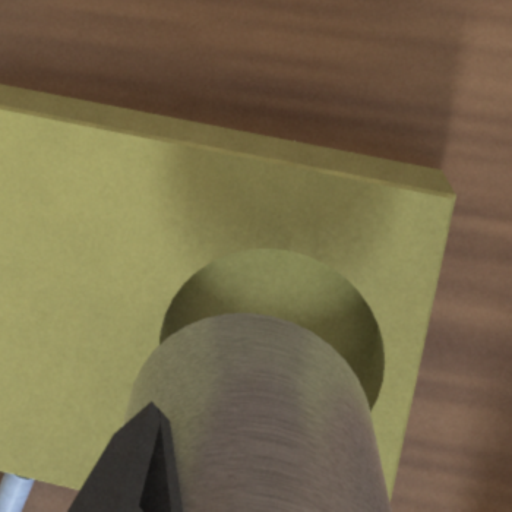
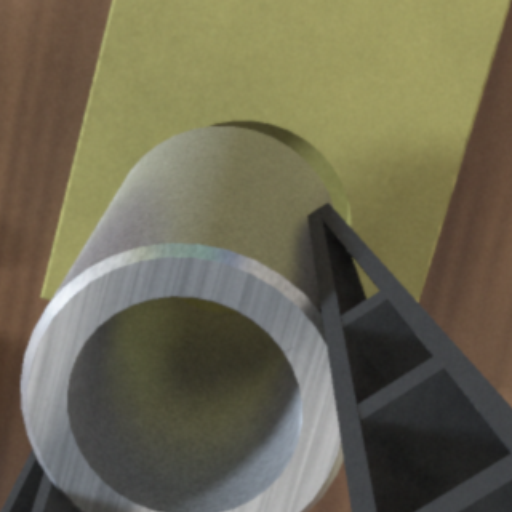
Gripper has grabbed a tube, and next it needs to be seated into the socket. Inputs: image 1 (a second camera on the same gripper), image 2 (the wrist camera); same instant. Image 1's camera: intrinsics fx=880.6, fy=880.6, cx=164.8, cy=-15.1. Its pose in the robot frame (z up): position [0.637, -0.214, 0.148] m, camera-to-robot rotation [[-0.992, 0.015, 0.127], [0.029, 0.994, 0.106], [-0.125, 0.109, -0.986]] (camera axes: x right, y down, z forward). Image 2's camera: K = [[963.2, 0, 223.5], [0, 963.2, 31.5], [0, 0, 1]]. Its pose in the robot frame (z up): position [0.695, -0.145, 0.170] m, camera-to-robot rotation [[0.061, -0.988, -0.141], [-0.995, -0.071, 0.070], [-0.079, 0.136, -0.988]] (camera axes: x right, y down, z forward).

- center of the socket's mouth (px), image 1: (270, 356)
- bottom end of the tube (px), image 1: (247, 429)
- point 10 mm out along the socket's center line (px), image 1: (269, 391)
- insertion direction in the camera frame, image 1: [0.12, -0.11, 0.99]
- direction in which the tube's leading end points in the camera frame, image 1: [0.10, -0.11, 0.99]
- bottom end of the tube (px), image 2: (223, 237)
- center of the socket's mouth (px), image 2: (244, 224)
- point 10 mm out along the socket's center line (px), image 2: (241, 244)
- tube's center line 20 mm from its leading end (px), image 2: (210, 292)
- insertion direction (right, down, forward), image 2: [0.08, -0.14, 0.99]
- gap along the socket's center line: 16 mm
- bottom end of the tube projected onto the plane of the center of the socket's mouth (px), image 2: (231, 205)
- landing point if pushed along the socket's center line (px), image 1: (250, 370)

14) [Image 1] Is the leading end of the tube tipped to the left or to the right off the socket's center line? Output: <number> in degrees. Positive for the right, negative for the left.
-1

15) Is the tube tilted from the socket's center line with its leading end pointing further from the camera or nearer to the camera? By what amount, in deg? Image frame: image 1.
0°

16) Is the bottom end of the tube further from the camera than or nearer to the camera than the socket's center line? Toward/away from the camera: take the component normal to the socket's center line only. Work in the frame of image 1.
further

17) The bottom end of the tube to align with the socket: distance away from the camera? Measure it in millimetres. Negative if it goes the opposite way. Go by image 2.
3

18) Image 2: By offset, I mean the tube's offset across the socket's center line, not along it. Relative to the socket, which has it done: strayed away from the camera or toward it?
toward
